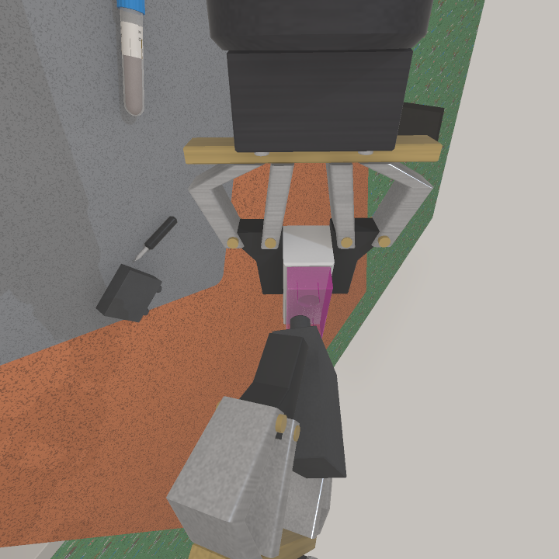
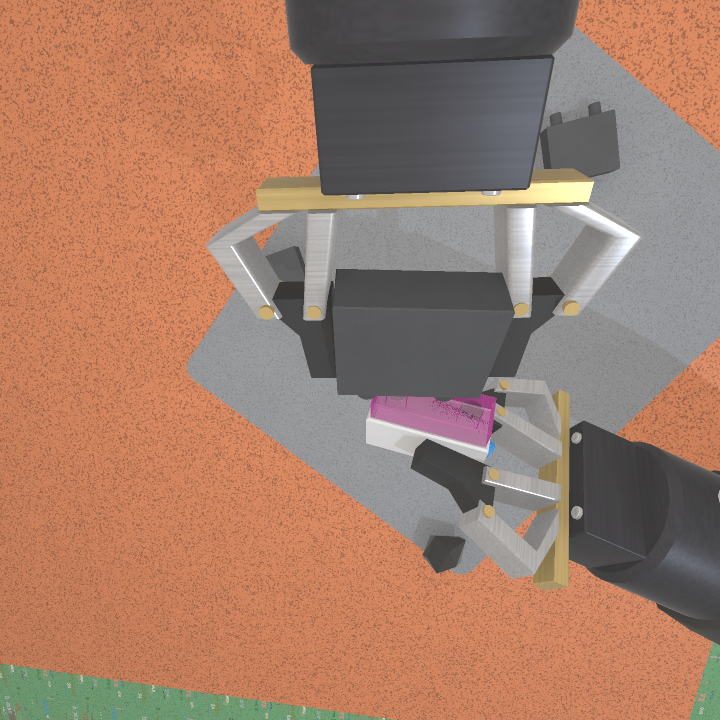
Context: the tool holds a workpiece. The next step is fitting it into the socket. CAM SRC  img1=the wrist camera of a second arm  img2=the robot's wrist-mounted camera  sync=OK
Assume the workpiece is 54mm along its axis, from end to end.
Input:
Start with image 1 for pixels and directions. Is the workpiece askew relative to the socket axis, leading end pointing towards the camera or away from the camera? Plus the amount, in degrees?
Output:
1° away
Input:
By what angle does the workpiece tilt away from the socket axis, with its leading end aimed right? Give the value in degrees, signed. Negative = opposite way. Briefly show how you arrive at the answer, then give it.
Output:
Leading end at (307, 335)
50 mm back along its center line: (313, 457)
If it were straight, that would be at (314, 458)
The difference has a component of 1.9 px left
At about 2.71 px/mm, that's 1.9 / 2.71 = 0.7 mm
Its back end leans asin(0.7 / 50) = 1° that way, so its leading end points right
=> +1
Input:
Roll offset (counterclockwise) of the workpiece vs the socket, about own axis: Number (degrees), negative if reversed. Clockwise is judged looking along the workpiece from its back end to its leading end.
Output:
+16
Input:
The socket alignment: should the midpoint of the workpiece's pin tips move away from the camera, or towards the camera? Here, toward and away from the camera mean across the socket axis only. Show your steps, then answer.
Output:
Image 1: leading end at (307, 335), socket at (306, 319)
Image 2: leading end at (404, 392), socket at (433, 400)
Let g be the gap along the axis, d the offset away from image 1's camera, and s the offset to the right in image 1
s ≈ 0.0 mm
In image 1 it looks 7.4 mm out along the axis: 0.87 g + 0.48 d = 7.4
In image 2 it looks -11.7 mm across the axis (right is positive): -1.0 d + 0.08 s = -11.7
Solving: g = 2.1 mm, d = 11.7 mm
=> Towards
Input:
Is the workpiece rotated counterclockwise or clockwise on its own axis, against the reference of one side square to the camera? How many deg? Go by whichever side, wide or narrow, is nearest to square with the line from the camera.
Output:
11° counterclockwise
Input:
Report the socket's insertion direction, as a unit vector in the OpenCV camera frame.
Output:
[0.00, -0.81, 0.59]
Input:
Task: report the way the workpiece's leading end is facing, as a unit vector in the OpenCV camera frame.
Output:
[0.01, -0.80, 0.60]
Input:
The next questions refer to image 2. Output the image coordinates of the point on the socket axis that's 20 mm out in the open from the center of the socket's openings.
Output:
(440, 369)
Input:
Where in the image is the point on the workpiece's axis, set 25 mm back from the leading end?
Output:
(411, 351)
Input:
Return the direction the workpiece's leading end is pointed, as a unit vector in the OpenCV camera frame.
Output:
[-0.01, 0.63, 0.78]
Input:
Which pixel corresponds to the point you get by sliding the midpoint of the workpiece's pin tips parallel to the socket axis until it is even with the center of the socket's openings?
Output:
(404, 395)
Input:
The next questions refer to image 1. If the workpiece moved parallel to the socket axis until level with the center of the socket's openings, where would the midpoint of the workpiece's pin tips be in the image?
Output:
(307, 331)
